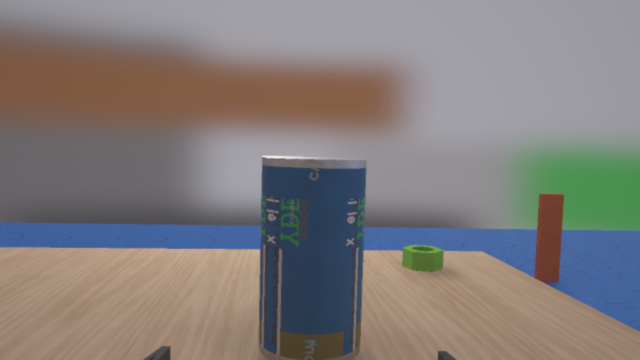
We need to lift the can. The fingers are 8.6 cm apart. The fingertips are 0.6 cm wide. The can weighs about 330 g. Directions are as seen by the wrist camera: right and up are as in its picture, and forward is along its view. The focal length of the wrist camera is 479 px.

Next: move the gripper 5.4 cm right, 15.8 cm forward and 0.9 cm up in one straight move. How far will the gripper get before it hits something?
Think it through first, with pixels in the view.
Path of the gripper's tip: (304, 357) to (394, 253)
Height above the table: 6.1 cm to 6.1 cm
After 13.0 cm, a finger hits the can at (308, 260).
Answer: About 13.0 cm
